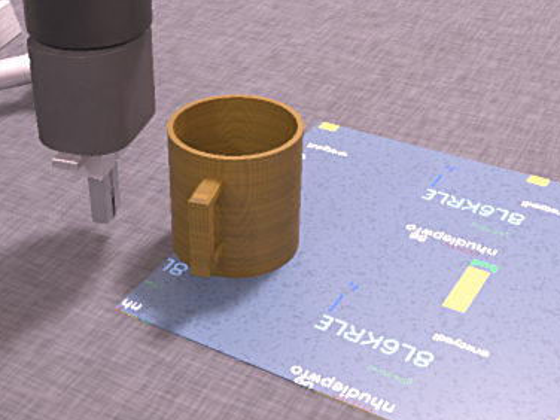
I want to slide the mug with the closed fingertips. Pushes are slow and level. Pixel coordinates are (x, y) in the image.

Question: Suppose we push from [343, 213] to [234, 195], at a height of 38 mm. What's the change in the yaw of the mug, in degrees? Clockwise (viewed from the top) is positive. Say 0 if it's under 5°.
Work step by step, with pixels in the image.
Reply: In the image, it goes mostly left.
The center of mass is at [232, 198].
The push's line passes through the center of mass.
Pushing left, through the center of mass, slides it with almost no turn.
Answer: 0
